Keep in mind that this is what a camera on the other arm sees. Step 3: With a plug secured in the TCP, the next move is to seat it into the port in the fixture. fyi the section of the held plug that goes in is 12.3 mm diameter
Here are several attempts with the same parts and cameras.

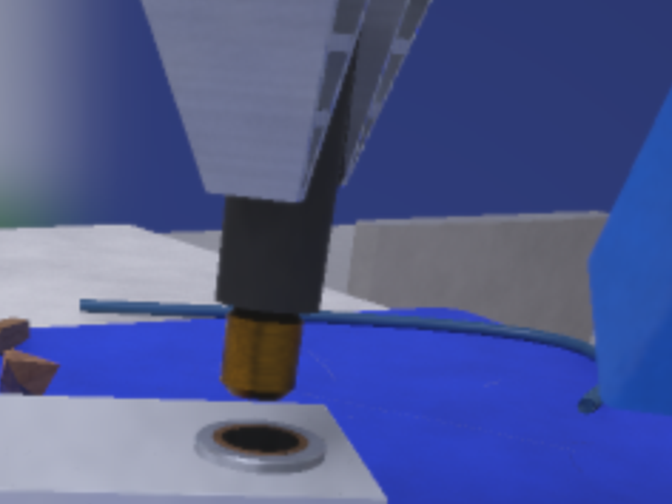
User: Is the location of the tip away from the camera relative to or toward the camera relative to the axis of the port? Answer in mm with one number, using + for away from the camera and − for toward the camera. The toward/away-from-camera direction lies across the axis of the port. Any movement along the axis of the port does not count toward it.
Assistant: 0.4
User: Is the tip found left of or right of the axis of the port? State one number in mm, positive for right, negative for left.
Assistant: -1.4
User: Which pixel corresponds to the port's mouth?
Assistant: [260, 439]
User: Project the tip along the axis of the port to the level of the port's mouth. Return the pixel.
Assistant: [251, 437]

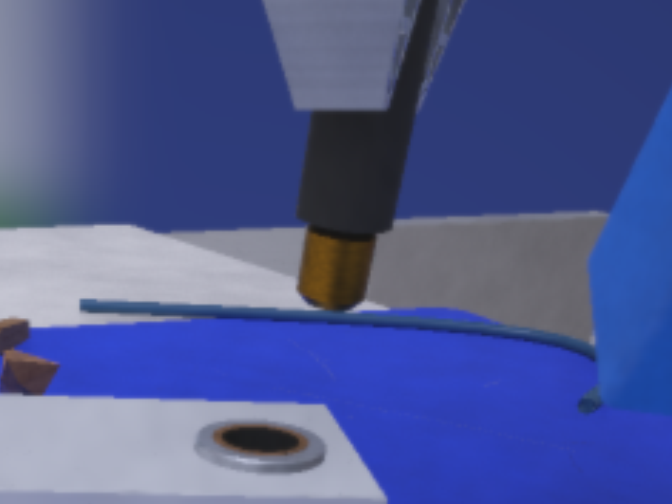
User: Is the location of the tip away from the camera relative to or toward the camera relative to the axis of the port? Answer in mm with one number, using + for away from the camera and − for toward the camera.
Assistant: 26.1
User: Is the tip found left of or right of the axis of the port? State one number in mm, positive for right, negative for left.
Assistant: 9.0
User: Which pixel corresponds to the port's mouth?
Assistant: [260, 439]
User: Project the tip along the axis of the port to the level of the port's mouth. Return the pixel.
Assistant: [317, 399]

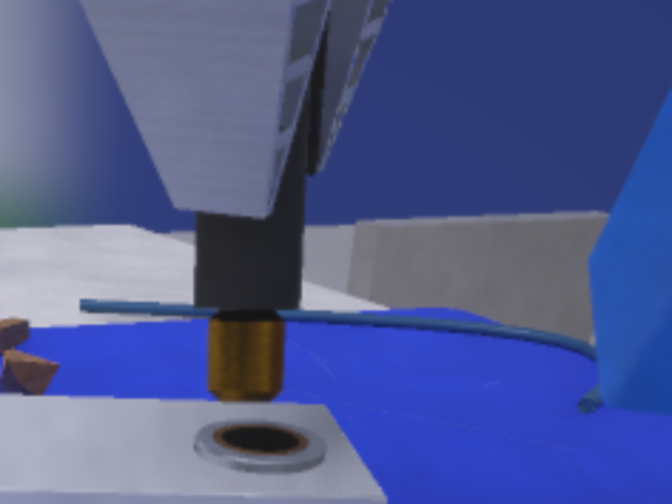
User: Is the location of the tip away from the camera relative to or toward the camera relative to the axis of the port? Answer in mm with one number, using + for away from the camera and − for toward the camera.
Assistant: -3.5
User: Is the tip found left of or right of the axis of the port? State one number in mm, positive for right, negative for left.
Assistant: -3.2
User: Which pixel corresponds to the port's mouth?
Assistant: [260, 439]
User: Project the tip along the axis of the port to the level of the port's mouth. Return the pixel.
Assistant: [240, 444]

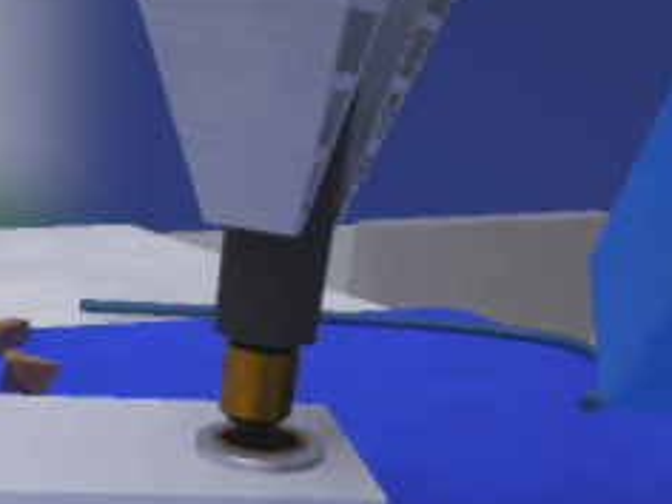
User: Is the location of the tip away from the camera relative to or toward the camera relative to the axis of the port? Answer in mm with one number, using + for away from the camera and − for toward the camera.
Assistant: 1.6
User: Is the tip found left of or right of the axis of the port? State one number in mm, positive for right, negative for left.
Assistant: -1.5
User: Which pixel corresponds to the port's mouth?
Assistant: [260, 439]
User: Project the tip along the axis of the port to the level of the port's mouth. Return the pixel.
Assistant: [251, 435]

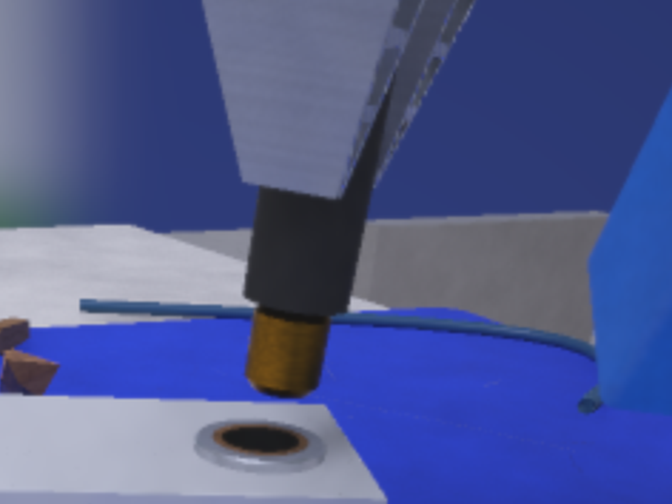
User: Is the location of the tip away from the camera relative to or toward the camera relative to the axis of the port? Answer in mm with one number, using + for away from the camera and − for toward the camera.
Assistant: 0.3
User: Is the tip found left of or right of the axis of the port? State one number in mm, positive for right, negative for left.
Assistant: 2.3
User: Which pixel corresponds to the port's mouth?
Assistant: [260, 439]
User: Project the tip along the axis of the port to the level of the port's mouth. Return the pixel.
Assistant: [274, 439]

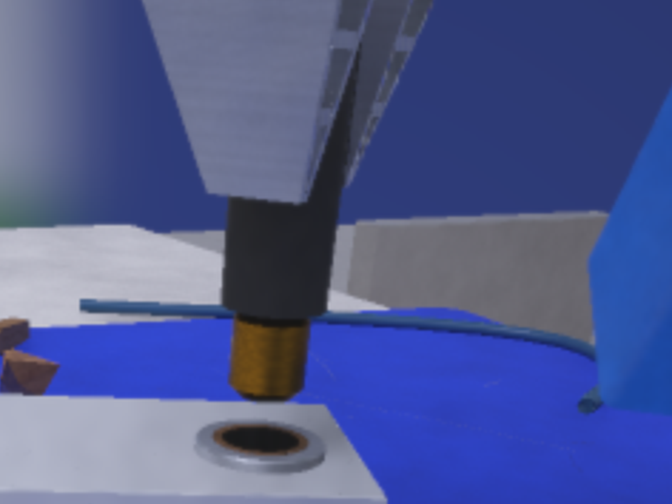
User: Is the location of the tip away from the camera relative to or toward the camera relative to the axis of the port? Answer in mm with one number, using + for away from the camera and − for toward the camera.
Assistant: 0.0
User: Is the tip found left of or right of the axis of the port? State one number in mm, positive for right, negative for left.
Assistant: 0.0
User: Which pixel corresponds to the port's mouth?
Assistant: [260, 439]
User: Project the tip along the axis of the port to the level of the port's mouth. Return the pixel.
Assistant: [260, 439]

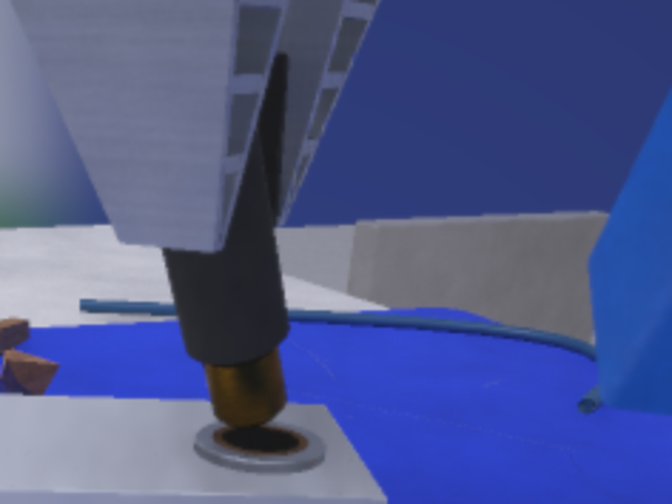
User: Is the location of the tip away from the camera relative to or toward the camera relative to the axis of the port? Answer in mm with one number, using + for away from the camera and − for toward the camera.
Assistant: 0.6
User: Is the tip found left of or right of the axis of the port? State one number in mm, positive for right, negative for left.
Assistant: -1.8
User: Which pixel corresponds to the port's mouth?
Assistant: [260, 439]
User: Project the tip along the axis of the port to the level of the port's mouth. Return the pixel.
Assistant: [250, 437]
